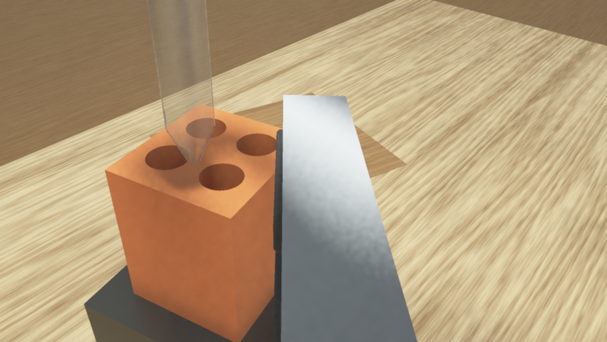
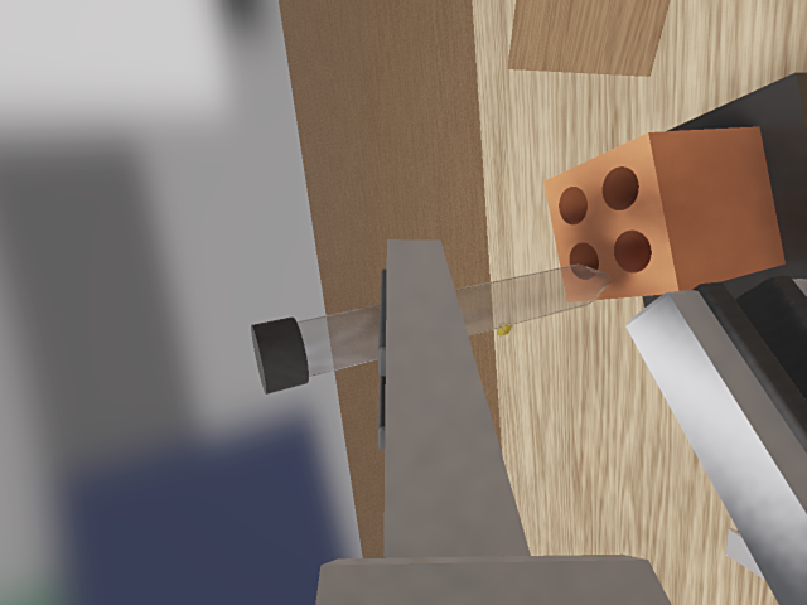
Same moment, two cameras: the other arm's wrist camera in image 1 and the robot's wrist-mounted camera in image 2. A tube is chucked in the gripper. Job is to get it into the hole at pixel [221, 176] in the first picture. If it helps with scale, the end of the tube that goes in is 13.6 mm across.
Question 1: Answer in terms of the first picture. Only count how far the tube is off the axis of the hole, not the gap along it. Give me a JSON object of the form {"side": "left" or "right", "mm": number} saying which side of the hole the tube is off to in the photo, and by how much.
{"side": "left", "mm": 7.7}
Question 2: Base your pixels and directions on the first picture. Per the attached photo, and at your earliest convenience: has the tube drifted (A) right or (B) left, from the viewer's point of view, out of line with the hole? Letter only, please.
B
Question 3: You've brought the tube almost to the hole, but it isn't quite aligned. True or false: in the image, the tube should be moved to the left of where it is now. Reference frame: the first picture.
False
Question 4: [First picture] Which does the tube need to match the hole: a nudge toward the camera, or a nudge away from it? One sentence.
It needs a nudge away from the camera.
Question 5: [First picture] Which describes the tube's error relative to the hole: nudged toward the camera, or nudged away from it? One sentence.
It's nudged toward the camera.
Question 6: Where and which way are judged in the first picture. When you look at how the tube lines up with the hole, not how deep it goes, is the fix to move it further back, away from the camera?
Yes
